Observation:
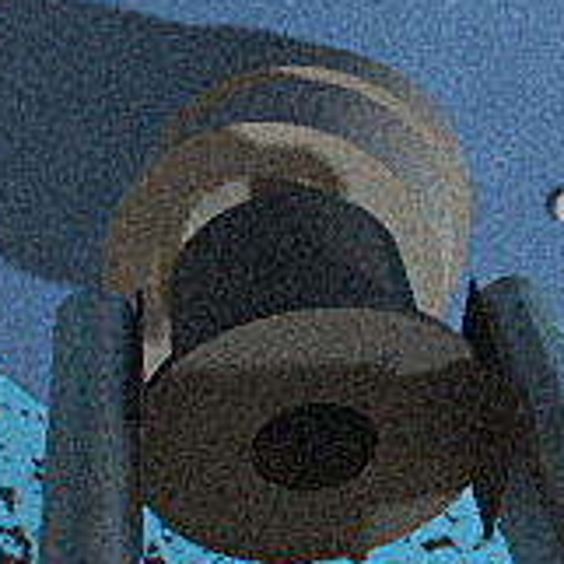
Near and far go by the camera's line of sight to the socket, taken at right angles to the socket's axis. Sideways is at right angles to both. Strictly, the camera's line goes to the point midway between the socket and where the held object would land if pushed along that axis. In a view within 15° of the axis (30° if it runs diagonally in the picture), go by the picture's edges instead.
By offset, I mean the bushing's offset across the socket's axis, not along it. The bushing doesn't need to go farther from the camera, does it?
Yes, it does.
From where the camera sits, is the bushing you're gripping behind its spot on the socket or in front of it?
In front
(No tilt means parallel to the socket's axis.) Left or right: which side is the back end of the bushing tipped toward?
Right
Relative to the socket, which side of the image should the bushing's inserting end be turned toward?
Right
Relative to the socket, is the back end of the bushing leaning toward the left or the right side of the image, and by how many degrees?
Toward the right side, 20 degrees
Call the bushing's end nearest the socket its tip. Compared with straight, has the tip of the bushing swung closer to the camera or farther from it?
closer
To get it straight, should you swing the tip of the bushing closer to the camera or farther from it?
farther
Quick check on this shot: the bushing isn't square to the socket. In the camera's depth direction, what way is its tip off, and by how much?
Toward the camera, 9°
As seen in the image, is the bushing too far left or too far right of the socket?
Too far right
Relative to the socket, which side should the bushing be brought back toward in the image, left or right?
Left
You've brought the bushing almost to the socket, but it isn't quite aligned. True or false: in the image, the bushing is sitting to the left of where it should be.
False
